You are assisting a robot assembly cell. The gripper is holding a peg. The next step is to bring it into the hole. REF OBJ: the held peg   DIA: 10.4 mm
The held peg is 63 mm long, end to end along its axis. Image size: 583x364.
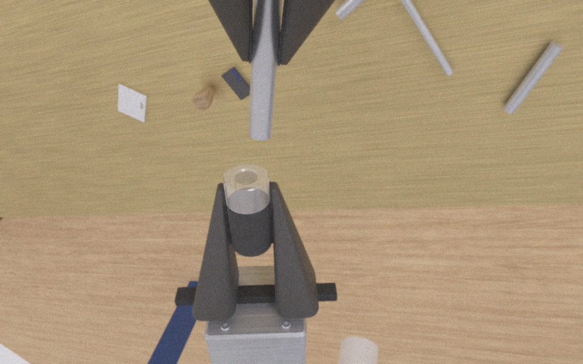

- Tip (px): (260, 134)
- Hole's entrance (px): (245, 176)
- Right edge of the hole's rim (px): (257, 175)
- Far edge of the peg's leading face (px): (259, 128)
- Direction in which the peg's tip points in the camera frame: [-0.10, 0.80, 0.59]
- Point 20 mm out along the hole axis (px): (242, 138)
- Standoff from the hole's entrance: 18.0 mm
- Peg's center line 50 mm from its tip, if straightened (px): (253, 13)
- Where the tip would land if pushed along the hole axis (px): (262, 167)
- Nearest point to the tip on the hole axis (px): (242, 142)
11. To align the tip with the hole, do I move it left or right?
Left
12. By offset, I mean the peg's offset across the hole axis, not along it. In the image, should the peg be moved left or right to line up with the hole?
Left
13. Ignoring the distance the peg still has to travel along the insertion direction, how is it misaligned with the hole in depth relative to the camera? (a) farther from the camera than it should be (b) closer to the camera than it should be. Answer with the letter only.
a
